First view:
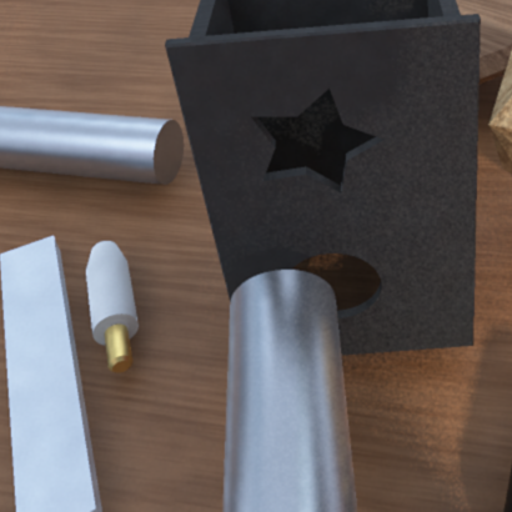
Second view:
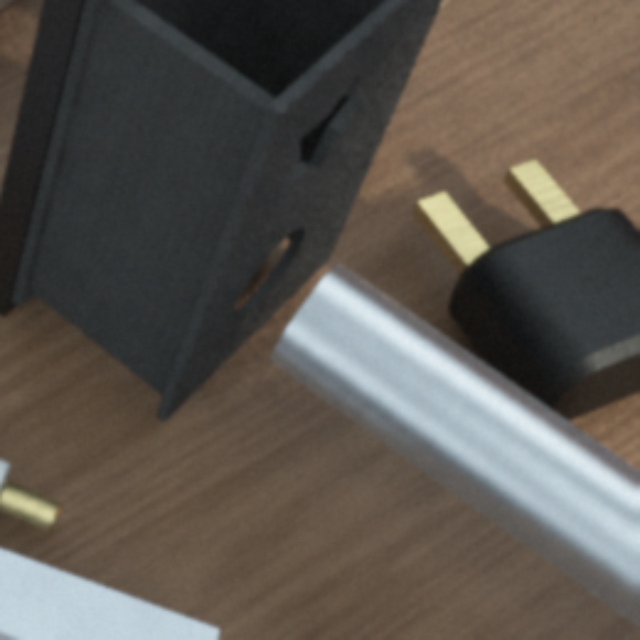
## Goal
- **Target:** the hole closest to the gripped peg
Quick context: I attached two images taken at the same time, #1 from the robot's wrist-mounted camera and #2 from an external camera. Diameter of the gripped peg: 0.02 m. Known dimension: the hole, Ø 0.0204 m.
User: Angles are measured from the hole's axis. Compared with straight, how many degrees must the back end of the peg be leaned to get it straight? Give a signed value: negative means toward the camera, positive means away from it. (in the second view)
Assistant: -5°
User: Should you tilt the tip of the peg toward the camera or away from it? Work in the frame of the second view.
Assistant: away
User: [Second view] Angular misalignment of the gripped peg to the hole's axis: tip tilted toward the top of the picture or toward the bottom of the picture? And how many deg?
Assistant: Down, 1°
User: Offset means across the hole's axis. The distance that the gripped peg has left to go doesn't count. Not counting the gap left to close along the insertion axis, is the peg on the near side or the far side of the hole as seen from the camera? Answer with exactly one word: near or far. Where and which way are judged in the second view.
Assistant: near
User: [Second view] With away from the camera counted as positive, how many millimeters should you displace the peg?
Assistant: 13 mm
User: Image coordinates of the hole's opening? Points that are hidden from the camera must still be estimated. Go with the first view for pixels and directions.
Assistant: (333, 287)
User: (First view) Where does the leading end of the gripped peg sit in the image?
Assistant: (283, 303)
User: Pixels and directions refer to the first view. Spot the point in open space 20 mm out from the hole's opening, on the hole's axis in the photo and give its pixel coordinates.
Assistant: (333, 372)
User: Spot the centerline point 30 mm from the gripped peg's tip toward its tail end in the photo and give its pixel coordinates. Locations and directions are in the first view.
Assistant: (288, 465)
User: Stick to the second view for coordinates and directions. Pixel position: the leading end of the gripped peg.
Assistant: (304, 311)
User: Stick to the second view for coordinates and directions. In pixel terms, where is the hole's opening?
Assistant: (268, 275)
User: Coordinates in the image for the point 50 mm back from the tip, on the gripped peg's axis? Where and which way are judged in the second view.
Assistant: (570, 500)
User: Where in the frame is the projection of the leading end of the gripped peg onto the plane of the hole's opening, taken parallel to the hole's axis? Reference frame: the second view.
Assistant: (251, 272)
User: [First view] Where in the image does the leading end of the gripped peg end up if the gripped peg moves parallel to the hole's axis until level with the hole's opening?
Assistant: (285, 259)
